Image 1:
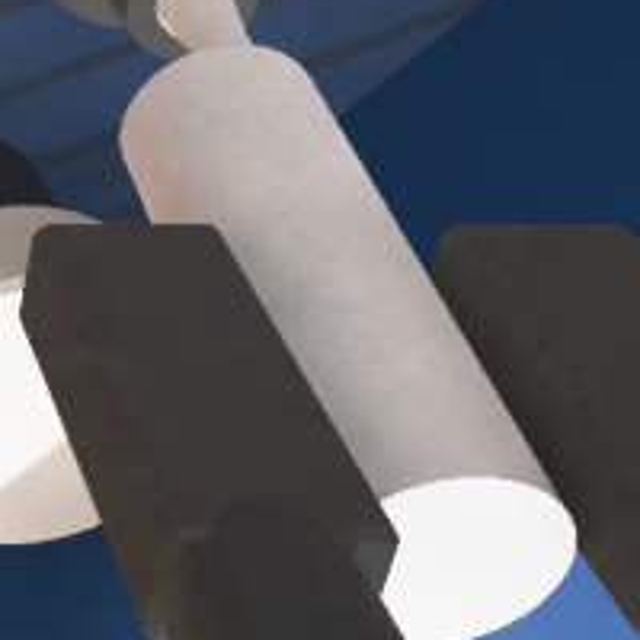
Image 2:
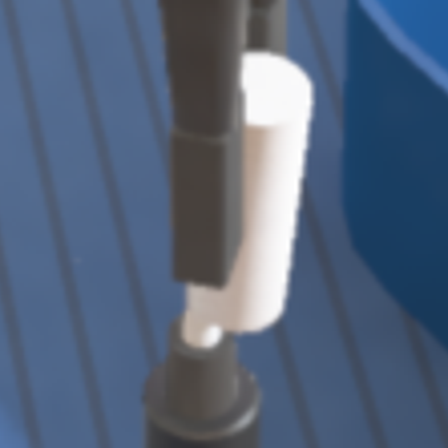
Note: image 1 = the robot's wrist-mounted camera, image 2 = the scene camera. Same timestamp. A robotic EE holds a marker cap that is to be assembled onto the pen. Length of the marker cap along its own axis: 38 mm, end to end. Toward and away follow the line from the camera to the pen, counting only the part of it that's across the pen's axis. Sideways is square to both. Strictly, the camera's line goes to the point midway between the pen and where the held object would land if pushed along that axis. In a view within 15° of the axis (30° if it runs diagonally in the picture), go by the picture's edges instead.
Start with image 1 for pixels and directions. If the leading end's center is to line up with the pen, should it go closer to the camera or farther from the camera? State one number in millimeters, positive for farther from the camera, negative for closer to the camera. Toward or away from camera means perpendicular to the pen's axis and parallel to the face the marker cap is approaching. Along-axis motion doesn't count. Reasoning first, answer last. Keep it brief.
Image 1: leading end at x=216, y=121, pen at x=228, y=54
Image 2: leading end at x=235, y=297, pen at x=200, y=294
Let g be the gap along the axis, d the offset away from image 1's camera, and s the offset to the right in image 1
s ≈ -3.0 mm
In image 1 it looks 3.3 mm out along the axis: 0.58 g + 0.82 d + 0.02 s = 3.3
In image 2 it looks 4.5 mm across the axis (right is positive): 0.91 d - 0.4 s = 4.5
Solving: g = 0.7 mm, d = 3.6 mm
Answer: -3.6
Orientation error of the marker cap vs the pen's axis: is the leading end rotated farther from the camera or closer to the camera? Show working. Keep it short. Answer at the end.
If it were straight, the marker cap would be seen about 37° from end-on
It's seen about 40° from end-on
Its tail end leans 40 - 37 = 3° farther from the camera, so its leading end points closer to the camera
Answer: Closer
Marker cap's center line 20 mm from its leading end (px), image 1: x=318, y=322
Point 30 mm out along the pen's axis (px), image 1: x=421, y=331
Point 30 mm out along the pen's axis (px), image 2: x=200, y=126
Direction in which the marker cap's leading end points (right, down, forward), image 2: [-0.06, 0.81, 0.58]
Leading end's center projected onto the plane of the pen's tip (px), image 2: x=235, y=300
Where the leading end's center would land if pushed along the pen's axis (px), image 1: x=213, y=116
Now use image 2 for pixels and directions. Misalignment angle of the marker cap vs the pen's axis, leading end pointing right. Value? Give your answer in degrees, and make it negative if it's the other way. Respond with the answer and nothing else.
-5
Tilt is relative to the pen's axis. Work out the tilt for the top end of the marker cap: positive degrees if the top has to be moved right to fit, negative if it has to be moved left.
-5°
